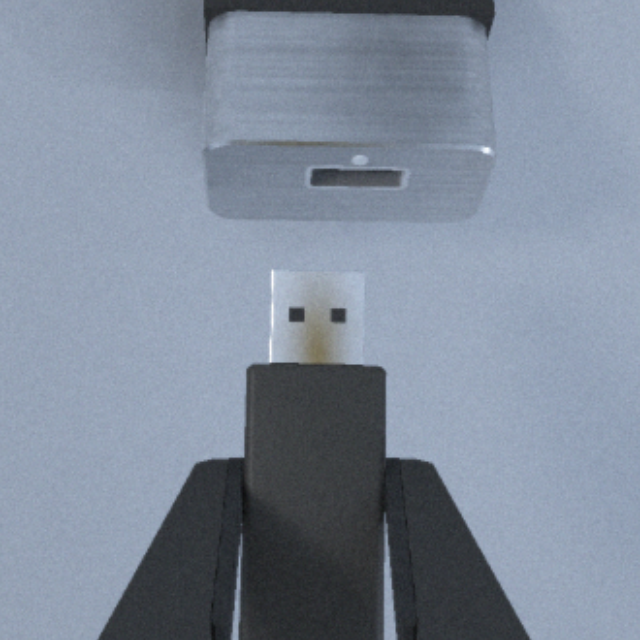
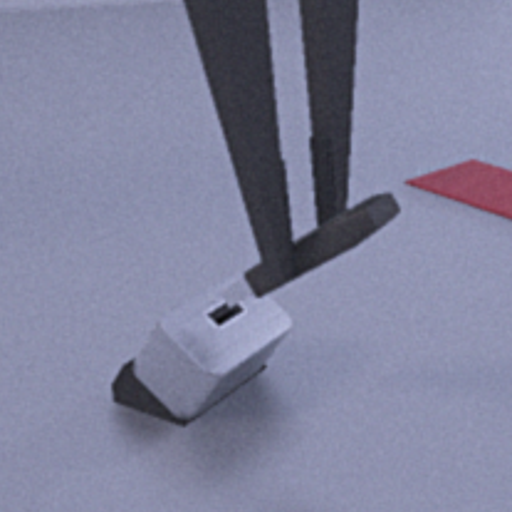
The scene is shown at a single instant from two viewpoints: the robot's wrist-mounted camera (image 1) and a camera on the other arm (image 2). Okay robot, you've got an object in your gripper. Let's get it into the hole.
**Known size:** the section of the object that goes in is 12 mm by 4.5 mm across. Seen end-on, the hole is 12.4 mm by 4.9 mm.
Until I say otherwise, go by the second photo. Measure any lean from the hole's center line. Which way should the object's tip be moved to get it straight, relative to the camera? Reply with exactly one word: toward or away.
toward

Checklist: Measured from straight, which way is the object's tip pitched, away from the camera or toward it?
The tip is pitched 6° away from the camera.

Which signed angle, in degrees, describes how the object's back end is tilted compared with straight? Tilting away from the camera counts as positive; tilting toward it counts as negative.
-6°

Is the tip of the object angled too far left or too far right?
Too far left

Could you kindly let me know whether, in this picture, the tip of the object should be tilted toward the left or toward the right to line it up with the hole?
The tip should be tilted toward the right.

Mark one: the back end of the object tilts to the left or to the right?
right

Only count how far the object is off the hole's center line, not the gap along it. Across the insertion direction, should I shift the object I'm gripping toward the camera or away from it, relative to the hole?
I should shift it away from the camera.

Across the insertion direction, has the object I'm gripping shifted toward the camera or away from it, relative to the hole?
It has shifted toward the camera.

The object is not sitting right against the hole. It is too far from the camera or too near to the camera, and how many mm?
Too near to the camera, by 5.2 mm.
